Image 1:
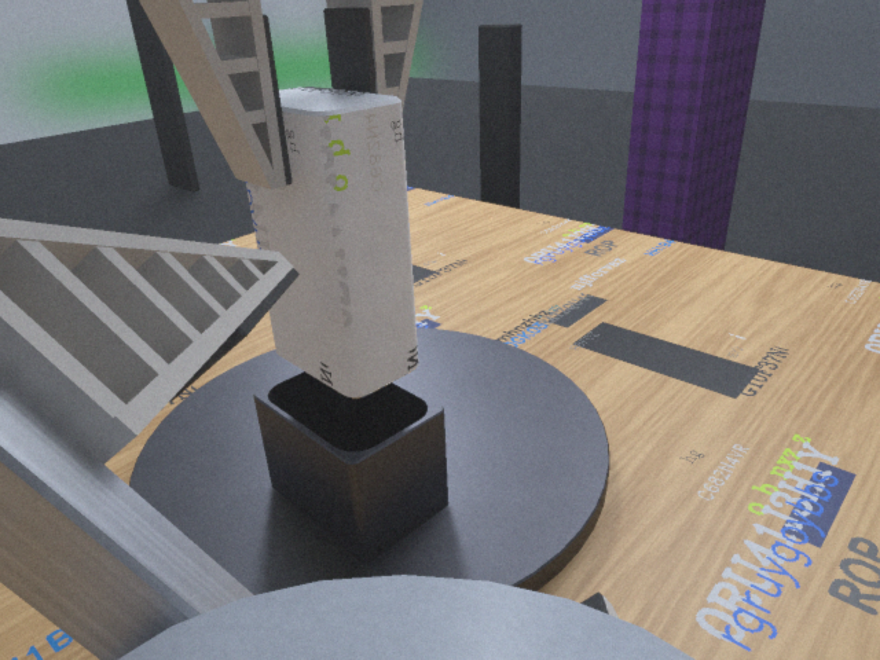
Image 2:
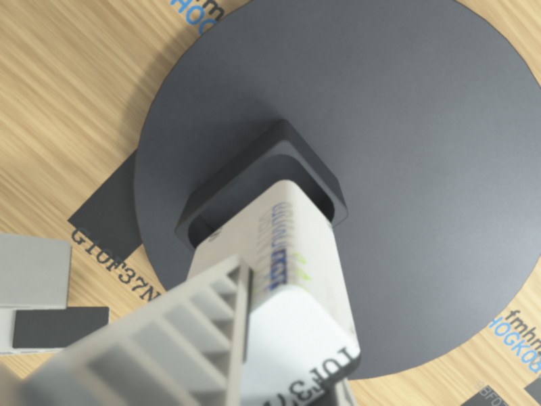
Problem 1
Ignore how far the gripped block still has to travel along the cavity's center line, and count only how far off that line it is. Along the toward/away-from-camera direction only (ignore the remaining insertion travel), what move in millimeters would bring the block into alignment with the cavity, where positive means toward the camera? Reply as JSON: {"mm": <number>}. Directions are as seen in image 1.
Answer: {"mm": 0.8}
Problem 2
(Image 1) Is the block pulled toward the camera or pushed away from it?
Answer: pushed
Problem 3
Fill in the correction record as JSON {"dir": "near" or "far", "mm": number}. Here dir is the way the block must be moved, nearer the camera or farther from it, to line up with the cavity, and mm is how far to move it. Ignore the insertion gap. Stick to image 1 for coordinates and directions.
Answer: {"dir": "near", "mm": 0.8}
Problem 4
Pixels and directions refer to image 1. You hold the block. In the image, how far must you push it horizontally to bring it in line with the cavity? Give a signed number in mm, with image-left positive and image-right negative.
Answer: +1.2 mm
